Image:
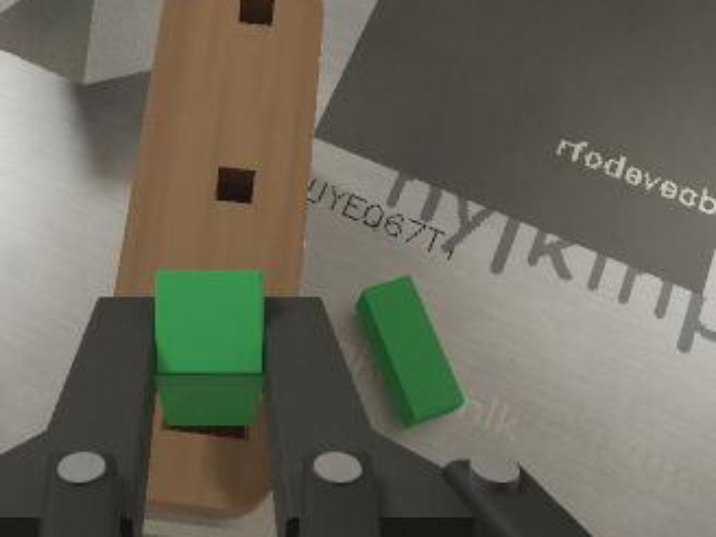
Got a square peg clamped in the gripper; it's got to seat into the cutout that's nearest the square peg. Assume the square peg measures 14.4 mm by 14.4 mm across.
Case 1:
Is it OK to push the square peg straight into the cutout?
Not yet. Roll the square peg 7 degrees clockwise, as seen from its upper end. Then guide it straight in.
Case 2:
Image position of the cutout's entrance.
(209, 393)
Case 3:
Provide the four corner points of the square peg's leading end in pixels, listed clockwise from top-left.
(170, 345), (248, 345), (249, 423), (169, 423)
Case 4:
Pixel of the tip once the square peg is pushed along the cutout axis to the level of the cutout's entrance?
(209, 393)
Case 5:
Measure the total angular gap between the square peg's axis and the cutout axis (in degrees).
0 degrees
